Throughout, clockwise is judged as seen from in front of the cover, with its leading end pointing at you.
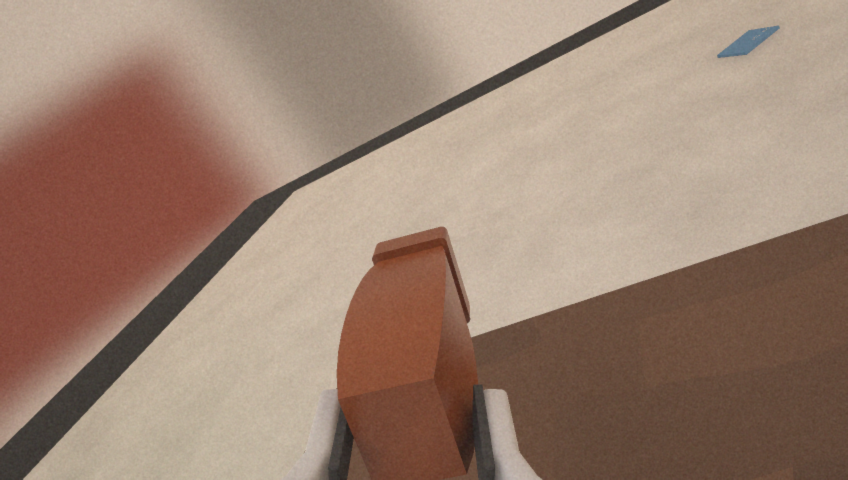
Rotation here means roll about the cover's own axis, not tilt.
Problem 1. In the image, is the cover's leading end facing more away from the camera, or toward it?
away

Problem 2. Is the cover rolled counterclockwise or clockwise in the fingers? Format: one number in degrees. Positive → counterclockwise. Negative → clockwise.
-17
